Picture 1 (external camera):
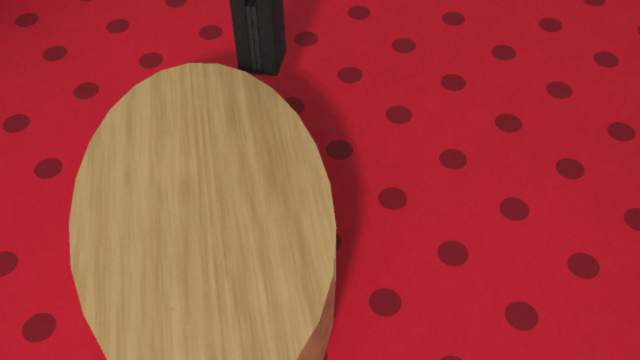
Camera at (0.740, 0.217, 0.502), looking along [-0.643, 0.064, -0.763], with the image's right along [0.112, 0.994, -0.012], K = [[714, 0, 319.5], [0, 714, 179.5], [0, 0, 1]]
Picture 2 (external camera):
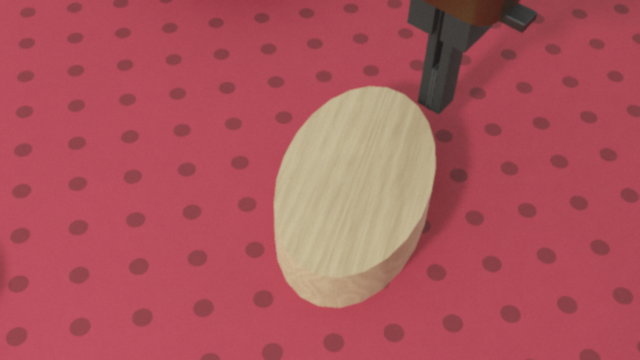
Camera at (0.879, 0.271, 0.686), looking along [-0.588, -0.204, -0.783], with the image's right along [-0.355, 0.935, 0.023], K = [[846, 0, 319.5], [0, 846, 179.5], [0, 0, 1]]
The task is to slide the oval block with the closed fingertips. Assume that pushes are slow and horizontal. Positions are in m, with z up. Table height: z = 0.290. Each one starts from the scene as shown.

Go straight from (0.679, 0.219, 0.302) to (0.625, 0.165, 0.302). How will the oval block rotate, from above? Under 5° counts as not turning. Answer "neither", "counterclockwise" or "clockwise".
clockwise

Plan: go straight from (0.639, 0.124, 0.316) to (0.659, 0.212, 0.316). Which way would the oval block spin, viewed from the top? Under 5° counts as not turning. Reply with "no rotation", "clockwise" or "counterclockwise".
counterclockwise

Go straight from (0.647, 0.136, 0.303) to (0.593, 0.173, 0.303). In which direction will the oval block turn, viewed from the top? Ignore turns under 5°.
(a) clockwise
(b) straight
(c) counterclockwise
a

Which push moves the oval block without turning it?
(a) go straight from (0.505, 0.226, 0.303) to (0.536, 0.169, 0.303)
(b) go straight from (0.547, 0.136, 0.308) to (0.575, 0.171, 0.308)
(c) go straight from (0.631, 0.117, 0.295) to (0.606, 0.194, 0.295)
(b)

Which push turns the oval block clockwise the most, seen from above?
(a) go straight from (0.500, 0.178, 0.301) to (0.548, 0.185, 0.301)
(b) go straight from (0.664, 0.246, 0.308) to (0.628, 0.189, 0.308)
(b)

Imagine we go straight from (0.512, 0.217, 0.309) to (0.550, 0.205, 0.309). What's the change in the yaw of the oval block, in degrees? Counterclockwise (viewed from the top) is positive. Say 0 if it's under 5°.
0

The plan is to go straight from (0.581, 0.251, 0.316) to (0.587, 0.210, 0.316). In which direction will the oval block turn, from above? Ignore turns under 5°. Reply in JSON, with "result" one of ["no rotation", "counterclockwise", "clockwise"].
{"result": "no rotation"}

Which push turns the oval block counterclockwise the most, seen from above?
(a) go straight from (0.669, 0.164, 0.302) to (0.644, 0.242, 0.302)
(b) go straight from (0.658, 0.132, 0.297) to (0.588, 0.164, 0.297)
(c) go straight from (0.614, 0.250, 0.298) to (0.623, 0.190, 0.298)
(a)
